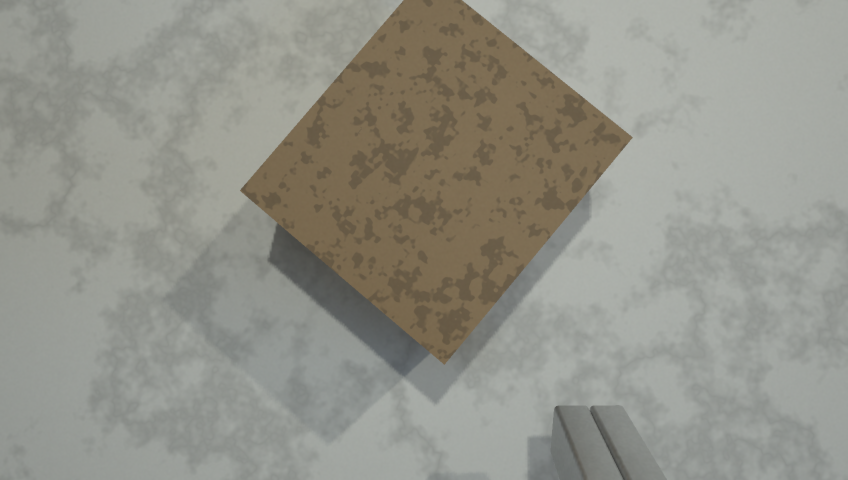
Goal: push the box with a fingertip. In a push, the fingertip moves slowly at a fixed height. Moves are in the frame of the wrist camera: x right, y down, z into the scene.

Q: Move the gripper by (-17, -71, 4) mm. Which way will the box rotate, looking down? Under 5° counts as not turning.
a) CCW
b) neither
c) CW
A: a
